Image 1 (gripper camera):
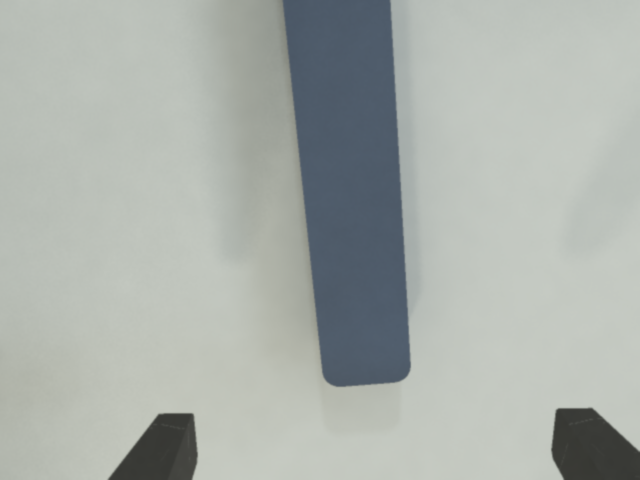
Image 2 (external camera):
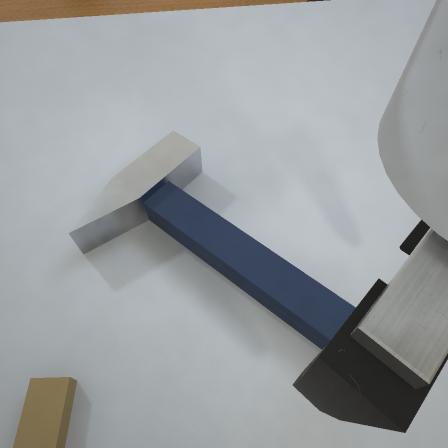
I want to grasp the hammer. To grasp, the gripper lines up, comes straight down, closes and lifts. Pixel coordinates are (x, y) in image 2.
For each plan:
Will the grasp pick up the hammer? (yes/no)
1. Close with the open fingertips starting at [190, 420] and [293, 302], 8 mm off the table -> no
